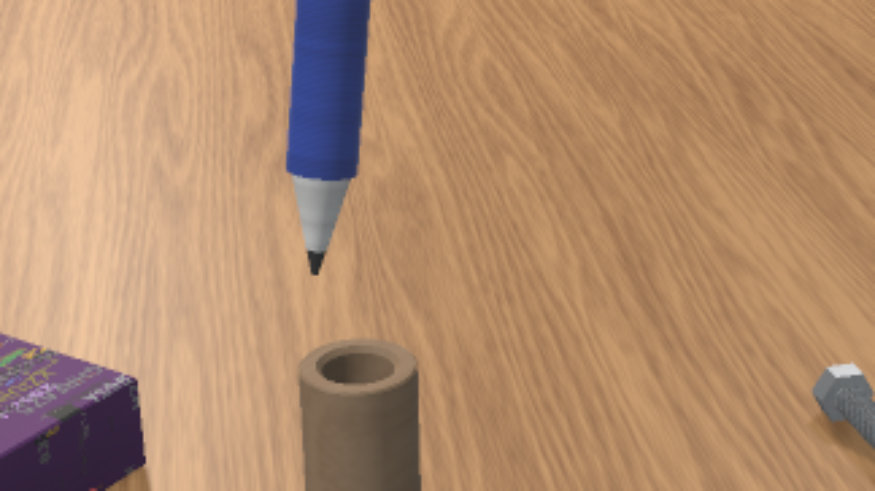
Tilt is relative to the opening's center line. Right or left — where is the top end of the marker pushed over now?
It is pushed over to the right.
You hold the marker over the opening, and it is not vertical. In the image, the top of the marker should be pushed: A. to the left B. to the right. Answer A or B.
A
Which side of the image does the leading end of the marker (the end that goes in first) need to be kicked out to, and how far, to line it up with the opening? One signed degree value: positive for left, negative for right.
-6.6°
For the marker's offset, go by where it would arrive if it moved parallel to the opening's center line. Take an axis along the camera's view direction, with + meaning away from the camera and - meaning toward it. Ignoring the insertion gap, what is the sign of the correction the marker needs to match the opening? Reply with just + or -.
-
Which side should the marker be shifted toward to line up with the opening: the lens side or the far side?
the lens side
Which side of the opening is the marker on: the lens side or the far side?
the far side
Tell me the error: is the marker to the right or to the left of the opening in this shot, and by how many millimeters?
To the left, 6.6 millimeters
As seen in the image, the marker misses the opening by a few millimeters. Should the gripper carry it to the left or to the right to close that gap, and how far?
To the right, 6.6 mm
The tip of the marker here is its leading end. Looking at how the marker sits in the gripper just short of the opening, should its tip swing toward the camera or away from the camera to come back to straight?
Its tip should swing 7.7° away from the camera.
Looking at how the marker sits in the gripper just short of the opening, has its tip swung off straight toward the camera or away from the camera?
Its tip has swung 7.7° toward the camera.
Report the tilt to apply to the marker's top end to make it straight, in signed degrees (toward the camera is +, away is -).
+7.7°
